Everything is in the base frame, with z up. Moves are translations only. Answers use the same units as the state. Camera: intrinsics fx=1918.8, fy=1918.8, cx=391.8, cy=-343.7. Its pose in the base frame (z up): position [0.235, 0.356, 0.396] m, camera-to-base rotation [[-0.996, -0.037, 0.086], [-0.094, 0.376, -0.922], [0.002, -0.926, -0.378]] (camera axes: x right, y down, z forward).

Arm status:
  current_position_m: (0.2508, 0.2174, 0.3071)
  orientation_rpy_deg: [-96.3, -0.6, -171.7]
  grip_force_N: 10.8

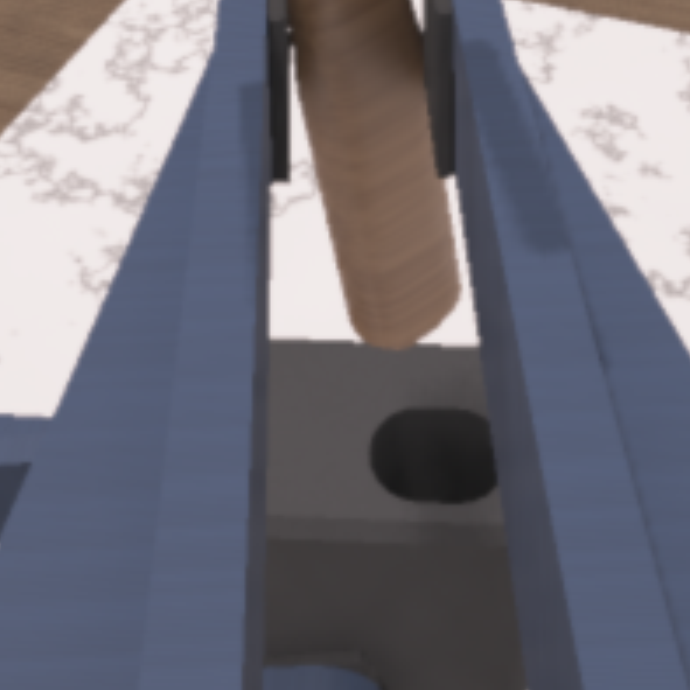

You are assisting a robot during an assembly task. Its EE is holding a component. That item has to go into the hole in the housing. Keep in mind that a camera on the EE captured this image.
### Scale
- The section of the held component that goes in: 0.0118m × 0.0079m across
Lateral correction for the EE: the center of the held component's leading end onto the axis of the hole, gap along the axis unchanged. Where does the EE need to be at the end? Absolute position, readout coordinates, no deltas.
(0.2475, 0.2134, 0.3079)

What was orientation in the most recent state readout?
[-96.3, -0.6, -171.7]

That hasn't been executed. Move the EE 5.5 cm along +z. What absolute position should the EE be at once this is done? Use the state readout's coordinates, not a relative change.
(0.2508, 0.2174, 0.3621)
